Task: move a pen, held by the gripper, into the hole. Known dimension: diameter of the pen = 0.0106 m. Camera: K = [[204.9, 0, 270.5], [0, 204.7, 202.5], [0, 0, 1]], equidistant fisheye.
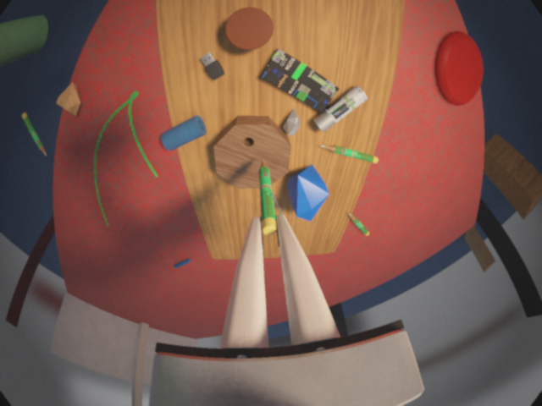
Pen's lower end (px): (263, 160)
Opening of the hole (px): (248, 142)
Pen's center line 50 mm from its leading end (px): (265, 189)
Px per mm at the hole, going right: 0.9
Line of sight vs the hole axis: 26°
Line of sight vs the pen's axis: 32°

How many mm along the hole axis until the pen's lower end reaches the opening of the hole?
Hard to tell at this size: about 3 to 28 mm. A closer look would settle it.
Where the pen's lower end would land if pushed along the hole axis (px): (262, 152)

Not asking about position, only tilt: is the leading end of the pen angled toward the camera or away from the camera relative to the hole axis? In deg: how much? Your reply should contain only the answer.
0°

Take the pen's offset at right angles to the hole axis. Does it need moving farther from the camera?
No.

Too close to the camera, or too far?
Too far.

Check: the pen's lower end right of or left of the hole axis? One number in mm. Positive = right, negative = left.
15.6
